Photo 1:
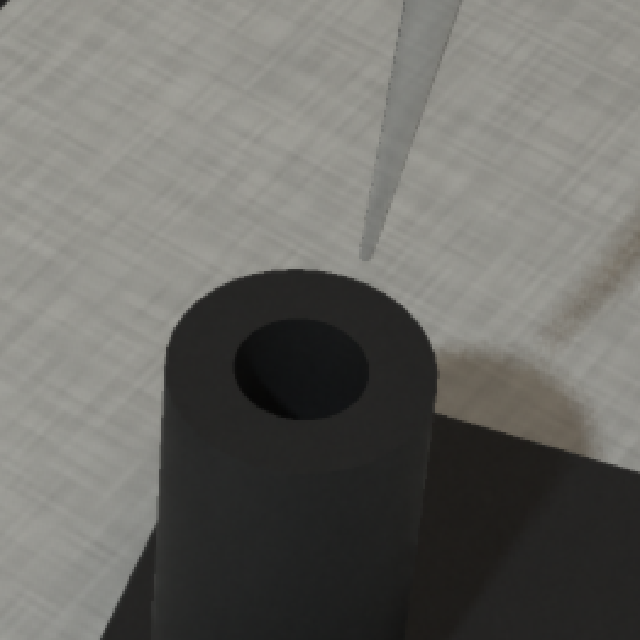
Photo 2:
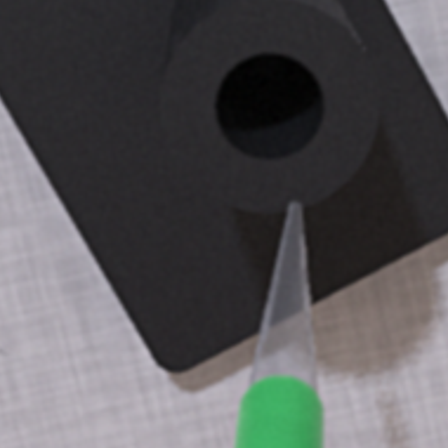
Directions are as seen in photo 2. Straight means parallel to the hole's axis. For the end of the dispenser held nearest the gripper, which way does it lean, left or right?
left
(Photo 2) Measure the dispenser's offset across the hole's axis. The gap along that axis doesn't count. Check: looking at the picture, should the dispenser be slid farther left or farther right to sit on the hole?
Farther left
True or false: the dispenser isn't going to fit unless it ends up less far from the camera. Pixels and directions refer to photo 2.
True
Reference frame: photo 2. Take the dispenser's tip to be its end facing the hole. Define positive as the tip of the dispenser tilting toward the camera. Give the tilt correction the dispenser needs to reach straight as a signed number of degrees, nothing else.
-3
